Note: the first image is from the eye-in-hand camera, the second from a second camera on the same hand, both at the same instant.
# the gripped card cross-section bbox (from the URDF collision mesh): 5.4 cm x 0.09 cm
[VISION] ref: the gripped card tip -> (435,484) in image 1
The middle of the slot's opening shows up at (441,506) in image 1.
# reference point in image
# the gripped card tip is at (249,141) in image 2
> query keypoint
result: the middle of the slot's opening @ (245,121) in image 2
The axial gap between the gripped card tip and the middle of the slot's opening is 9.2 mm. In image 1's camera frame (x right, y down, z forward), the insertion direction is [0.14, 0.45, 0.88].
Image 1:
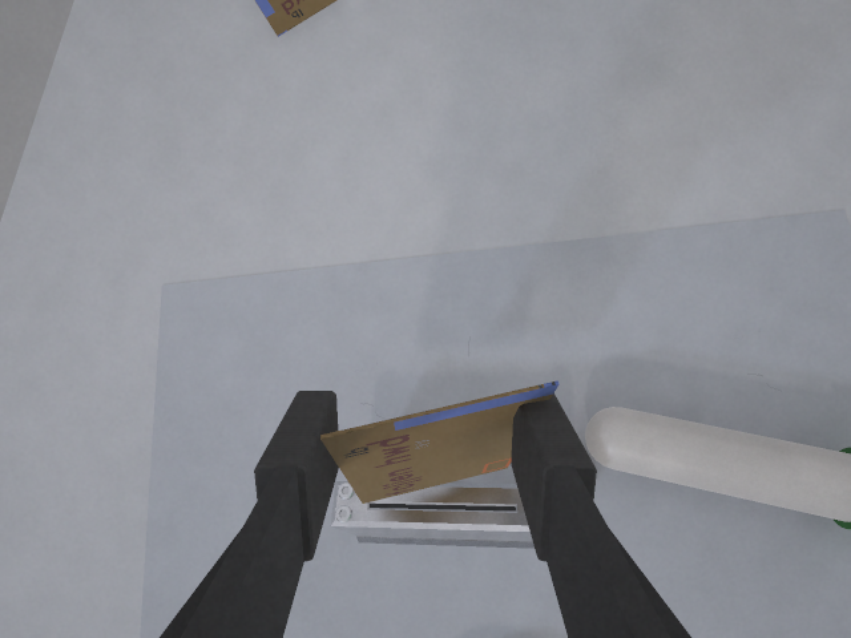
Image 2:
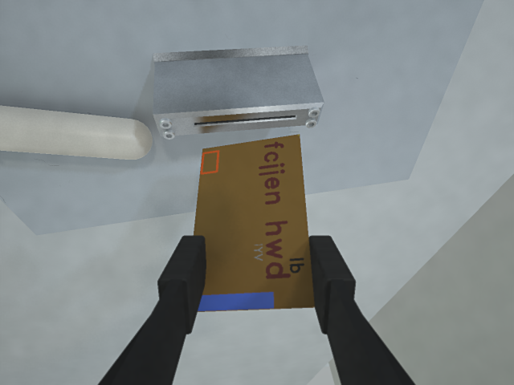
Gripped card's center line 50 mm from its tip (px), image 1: (438,450)
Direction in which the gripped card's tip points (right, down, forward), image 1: [0.00, 0.47, 0.88]
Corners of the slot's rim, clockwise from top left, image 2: (195,123), (294,116), (294,118), (195,125)
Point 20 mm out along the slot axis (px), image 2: (250,150)
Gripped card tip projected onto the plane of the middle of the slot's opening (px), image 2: (247,129)
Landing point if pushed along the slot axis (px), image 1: (438,489)
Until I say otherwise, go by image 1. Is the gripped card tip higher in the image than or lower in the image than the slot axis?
Higher
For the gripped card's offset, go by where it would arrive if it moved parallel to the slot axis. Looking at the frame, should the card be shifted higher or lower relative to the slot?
Lower
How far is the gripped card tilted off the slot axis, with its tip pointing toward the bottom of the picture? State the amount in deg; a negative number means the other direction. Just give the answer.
1
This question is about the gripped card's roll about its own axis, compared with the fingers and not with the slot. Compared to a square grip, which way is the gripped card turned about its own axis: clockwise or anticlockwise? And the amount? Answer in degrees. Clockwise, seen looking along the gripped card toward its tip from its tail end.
Anticlockwise, 13 degrees
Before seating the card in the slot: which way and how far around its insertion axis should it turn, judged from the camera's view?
clockwise 16°
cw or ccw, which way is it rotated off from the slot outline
ccw
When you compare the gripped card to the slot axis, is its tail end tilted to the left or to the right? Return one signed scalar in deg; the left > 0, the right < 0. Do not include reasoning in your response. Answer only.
-8
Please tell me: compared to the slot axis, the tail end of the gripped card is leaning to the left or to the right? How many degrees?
Right, 8 degrees
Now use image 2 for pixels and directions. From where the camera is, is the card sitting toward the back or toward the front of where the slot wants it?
back
